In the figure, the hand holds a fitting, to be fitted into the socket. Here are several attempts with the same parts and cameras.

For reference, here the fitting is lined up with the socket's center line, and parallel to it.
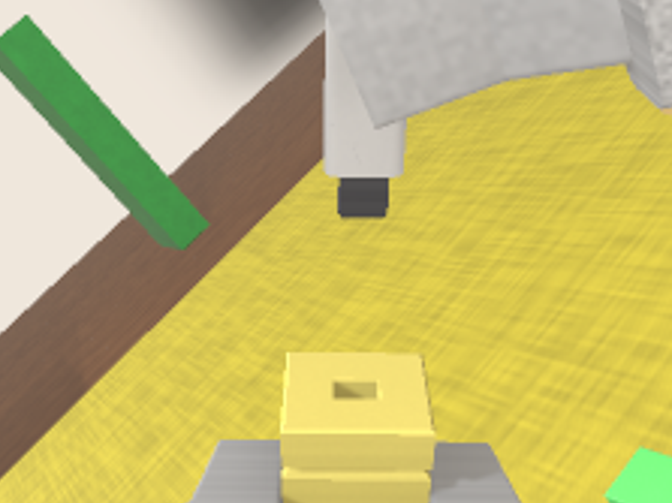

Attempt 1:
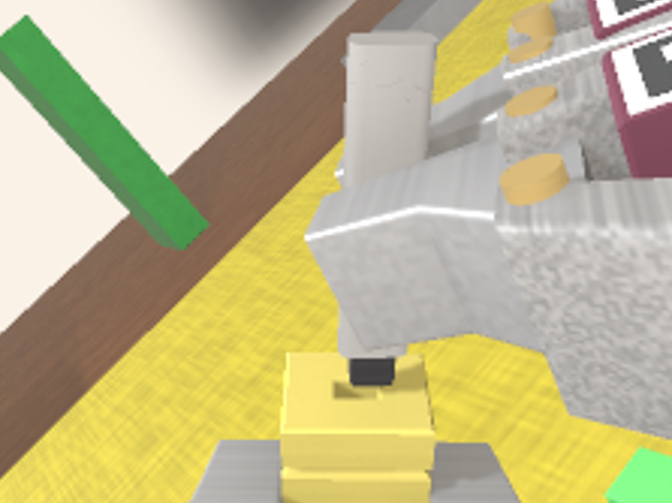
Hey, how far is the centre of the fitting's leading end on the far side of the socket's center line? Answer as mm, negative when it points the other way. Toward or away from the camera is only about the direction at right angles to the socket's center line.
-0.4
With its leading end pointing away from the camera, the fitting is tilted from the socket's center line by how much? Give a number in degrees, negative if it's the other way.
2.7
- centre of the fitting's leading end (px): (370, 379)
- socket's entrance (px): (356, 388)
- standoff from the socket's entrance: 1.9 mm

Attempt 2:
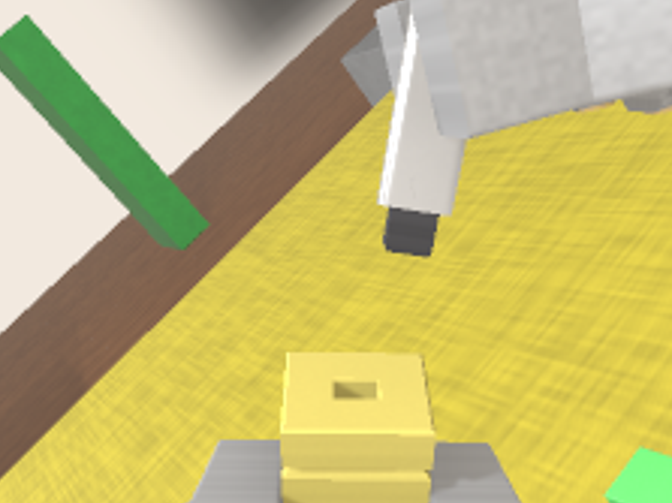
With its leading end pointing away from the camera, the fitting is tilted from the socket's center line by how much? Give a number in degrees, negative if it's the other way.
-19.8
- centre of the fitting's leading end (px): (405, 252)
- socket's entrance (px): (356, 388)
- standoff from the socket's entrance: 19.4 mm

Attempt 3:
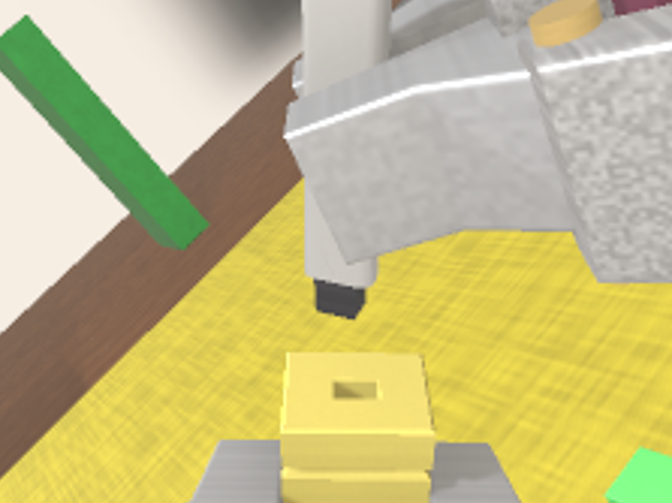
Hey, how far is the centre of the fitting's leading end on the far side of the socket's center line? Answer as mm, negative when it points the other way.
0.4
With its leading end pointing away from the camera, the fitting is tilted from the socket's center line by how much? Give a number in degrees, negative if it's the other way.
2.7
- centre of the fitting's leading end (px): (340, 309)
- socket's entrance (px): (356, 388)
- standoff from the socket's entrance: 11.5 mm

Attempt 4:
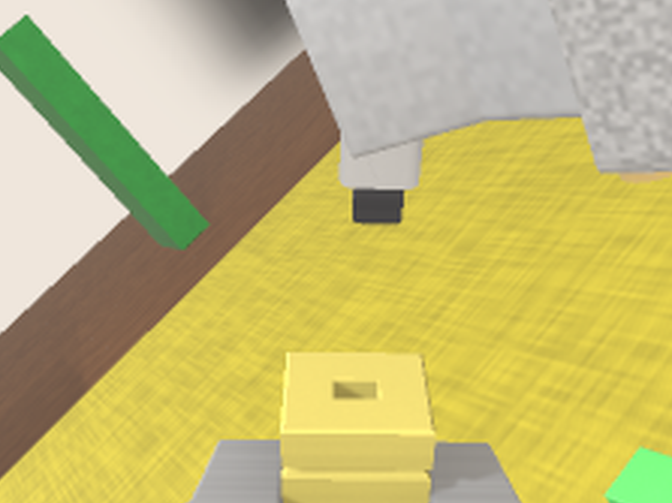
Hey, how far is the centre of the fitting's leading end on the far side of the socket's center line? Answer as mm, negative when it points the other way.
0.1
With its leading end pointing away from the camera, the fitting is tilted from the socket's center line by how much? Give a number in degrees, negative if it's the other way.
11.4
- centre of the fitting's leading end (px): (376, 215)
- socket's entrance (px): (356, 388)
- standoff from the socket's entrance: 23.9 mm

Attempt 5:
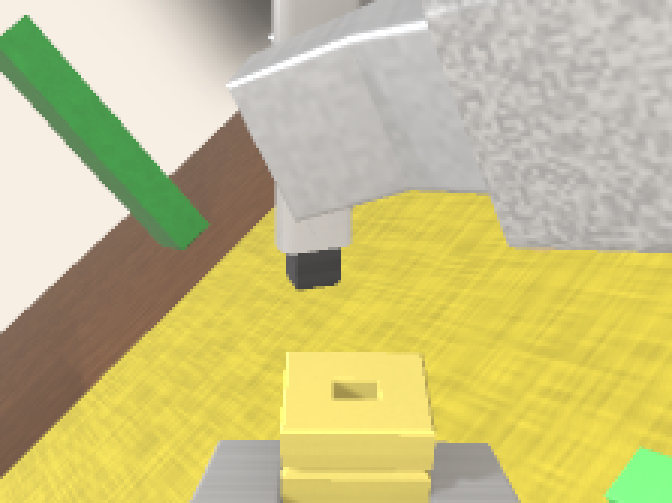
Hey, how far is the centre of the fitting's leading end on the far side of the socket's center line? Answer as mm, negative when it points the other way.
-0.3
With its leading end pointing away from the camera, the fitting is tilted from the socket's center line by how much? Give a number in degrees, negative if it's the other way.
-3.0
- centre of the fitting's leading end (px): (313, 282)
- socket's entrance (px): (356, 388)
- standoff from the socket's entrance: 15.5 mm

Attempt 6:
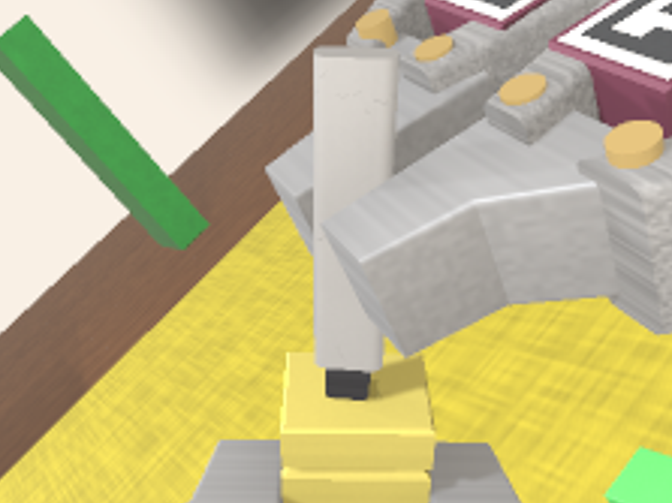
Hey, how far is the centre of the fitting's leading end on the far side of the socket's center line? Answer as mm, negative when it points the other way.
-1.0
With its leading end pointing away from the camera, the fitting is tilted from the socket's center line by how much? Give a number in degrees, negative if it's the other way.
0.0
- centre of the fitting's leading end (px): (347, 392)
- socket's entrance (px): (356, 388)
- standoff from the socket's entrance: 0.2 mm

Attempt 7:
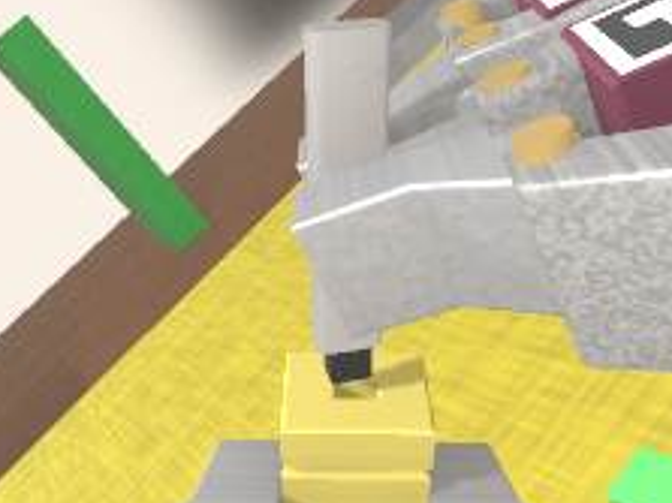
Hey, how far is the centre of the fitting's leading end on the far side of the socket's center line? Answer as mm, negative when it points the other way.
-0.5
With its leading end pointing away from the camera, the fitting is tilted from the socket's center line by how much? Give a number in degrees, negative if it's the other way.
-0.1
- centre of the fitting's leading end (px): (347, 374)
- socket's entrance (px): (356, 388)
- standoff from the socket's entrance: 2.6 mm
